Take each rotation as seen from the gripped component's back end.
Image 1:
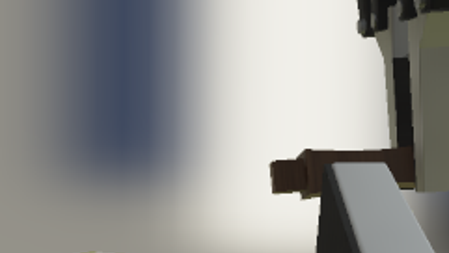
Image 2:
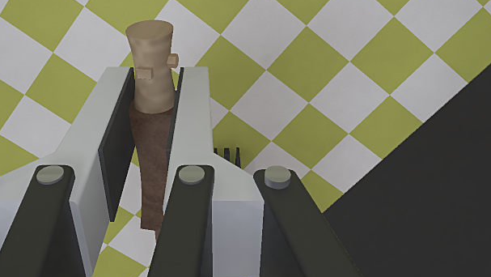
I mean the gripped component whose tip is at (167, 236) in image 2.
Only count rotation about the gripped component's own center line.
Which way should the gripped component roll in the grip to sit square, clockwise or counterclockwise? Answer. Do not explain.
Counterclockwise
